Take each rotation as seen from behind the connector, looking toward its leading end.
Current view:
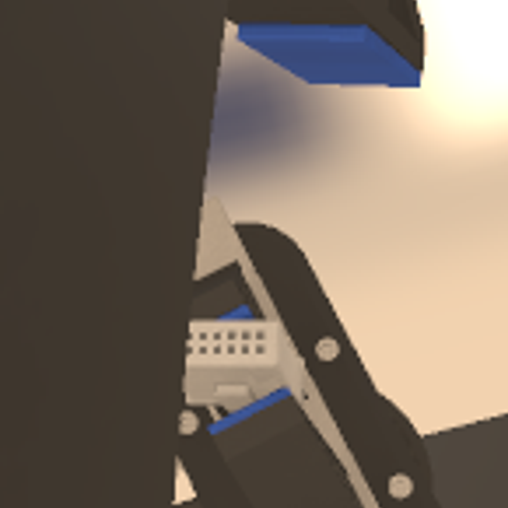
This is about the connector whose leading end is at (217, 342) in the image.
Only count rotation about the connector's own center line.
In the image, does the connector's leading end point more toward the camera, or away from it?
toward

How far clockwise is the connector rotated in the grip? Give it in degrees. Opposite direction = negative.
-28

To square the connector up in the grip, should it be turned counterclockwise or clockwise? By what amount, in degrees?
clockwise, 28°
